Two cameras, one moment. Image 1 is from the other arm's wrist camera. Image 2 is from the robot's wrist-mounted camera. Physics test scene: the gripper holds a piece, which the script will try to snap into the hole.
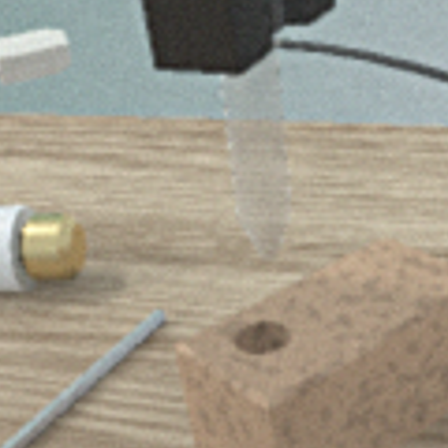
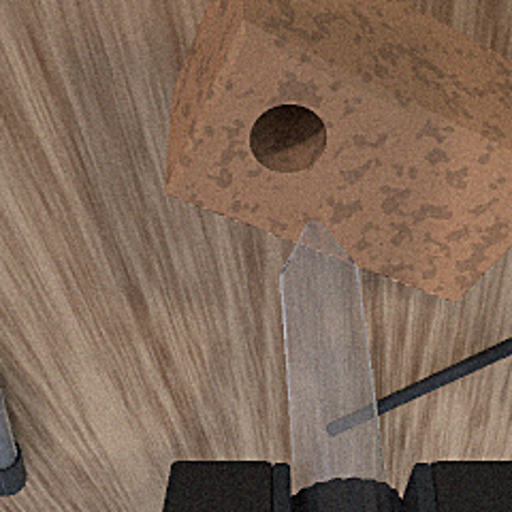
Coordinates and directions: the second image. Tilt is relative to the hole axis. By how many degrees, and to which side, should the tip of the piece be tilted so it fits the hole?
2° to the right

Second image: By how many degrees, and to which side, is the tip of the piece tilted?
2° to the left

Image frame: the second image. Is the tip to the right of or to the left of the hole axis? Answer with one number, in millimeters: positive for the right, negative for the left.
+3.0

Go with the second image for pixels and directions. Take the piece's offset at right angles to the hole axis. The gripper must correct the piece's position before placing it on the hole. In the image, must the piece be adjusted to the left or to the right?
To the left

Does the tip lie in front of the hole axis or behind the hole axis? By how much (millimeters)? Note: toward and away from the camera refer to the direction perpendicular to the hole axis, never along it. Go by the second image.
behind, 2.2 mm

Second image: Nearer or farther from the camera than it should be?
farther
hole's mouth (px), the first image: [262, 337]
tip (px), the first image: [269, 258]
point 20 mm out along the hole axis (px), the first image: [247, 238]
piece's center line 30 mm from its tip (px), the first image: [252, 93]
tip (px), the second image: [314, 228]
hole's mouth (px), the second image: [288, 140]
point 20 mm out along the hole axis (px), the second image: [291, 245]
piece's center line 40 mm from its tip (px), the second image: [342, 499]
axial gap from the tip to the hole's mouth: 14.8 mm
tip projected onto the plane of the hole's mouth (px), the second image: [310, 152]
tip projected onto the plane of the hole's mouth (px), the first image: [279, 329]

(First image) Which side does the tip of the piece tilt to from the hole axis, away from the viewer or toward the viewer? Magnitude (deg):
toward, 2°

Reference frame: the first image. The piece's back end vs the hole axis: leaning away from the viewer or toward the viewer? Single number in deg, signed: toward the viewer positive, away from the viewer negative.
-2
